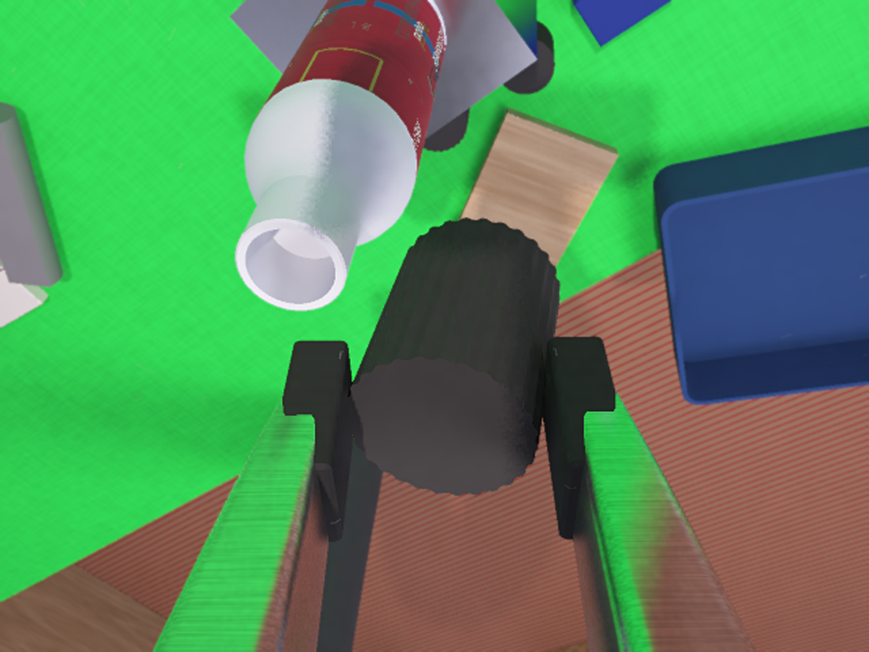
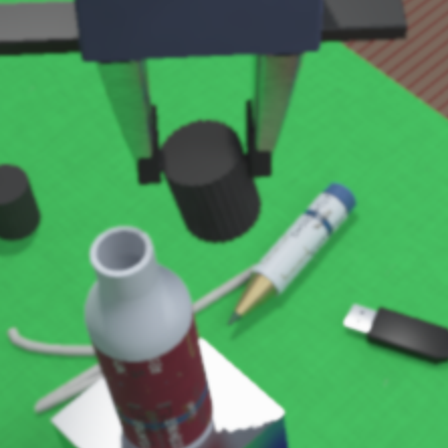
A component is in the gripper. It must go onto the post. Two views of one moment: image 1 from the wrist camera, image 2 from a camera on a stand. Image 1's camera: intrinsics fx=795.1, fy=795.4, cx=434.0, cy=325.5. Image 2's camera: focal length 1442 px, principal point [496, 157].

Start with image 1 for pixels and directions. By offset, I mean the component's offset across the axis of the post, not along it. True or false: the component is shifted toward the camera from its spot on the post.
True

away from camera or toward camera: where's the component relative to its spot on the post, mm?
toward camera, 12 mm

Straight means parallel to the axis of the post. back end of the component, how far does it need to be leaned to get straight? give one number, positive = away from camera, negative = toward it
-2°

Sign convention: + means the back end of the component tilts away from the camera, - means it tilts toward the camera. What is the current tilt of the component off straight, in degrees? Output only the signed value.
+2

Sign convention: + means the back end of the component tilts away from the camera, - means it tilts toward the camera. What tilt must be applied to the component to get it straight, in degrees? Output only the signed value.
-2

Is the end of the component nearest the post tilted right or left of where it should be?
right

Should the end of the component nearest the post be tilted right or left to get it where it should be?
left

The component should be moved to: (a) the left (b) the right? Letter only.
a

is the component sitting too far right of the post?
yes

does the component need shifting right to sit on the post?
no
